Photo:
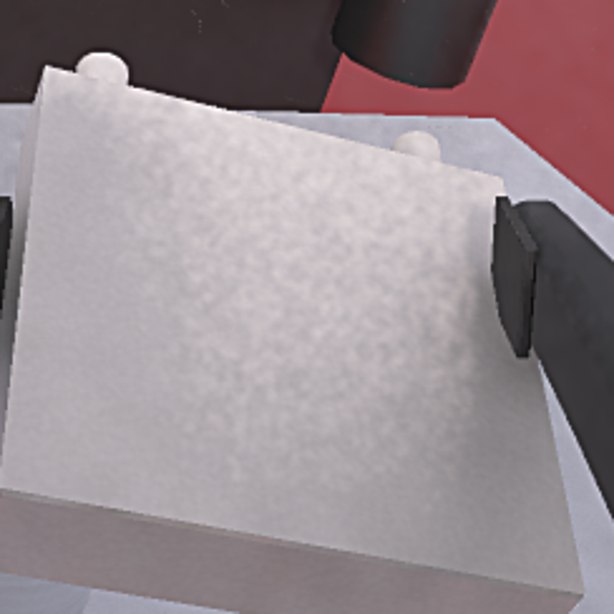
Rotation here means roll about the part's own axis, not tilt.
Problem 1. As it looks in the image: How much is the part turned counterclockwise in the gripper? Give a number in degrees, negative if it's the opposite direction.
-18

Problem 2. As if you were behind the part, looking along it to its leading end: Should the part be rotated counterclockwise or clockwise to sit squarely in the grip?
counterclockwise
